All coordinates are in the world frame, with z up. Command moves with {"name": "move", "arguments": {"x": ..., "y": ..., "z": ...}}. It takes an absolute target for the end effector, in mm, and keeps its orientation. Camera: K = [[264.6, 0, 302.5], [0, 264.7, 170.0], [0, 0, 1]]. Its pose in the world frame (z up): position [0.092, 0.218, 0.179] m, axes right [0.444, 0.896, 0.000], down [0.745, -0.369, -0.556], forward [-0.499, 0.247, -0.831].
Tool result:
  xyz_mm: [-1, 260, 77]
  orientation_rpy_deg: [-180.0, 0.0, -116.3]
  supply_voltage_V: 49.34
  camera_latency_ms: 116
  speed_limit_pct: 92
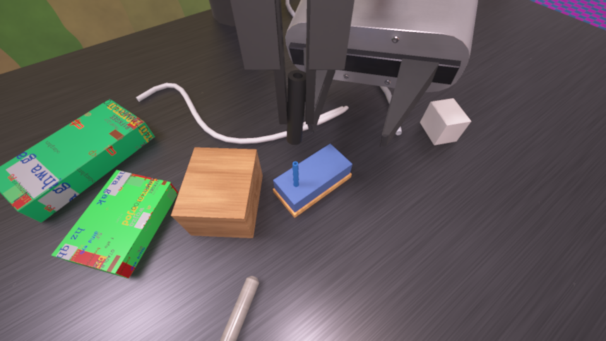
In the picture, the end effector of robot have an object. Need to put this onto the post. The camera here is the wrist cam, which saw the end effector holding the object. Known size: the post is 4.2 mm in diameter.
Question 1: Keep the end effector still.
{"name": "move", "arguments": {"x": -1, "y": 260, "z": 77}}
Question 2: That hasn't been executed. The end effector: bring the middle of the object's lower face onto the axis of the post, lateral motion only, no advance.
{"name": "move", "arguments": {"x": 3, "y": 258, "z": 77}}
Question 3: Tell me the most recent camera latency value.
116 ms
